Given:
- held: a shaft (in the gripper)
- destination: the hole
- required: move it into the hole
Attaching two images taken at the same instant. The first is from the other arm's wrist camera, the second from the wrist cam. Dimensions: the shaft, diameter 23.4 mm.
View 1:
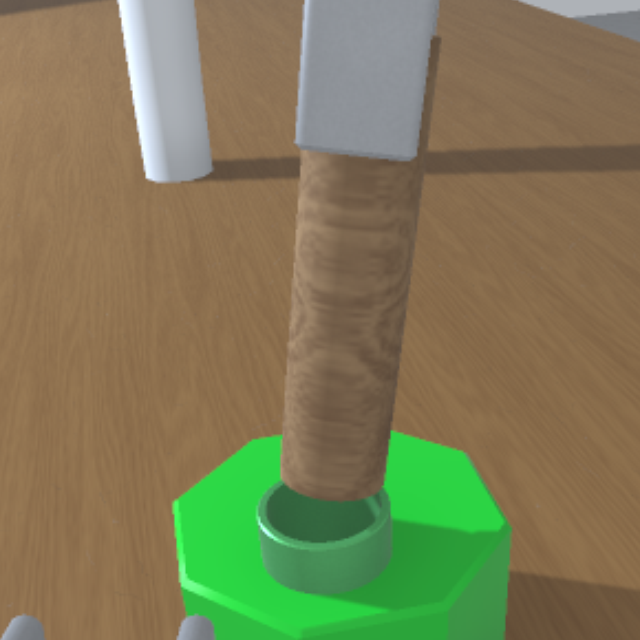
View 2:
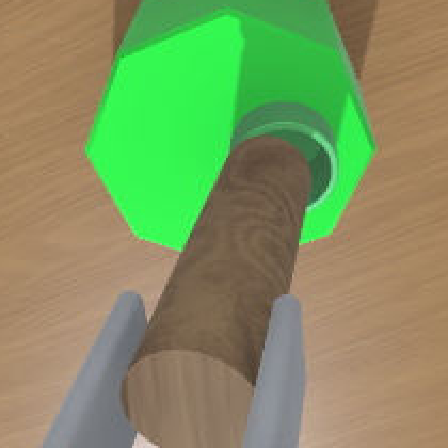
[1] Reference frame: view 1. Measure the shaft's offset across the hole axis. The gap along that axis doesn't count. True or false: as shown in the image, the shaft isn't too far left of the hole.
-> True
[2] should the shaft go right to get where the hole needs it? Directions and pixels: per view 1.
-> no
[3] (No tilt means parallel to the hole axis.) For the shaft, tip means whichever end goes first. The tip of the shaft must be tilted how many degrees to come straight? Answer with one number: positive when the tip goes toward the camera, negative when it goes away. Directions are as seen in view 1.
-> -7°
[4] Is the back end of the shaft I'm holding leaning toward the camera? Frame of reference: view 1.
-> No.
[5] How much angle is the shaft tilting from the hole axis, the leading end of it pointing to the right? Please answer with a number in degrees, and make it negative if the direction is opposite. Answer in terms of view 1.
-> -9
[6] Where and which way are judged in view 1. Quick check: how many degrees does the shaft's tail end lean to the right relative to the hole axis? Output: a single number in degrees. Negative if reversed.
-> +9
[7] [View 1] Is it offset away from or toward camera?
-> Away
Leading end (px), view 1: [332, 475]
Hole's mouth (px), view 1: [323, 505]
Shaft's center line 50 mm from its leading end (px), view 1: [354, 252]
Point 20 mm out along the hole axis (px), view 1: [317, 429]
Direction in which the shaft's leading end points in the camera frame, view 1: [-0.09, 0.89, 0.46]
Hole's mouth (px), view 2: [284, 172]
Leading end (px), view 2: [267, 177]
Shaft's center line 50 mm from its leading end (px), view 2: [232, 278]
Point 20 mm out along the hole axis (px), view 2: [286, 213]
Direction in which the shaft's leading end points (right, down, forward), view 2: [0.00, -0.40, 0.92]
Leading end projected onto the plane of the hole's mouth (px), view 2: [266, 167]
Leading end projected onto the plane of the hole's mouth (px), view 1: [333, 493]
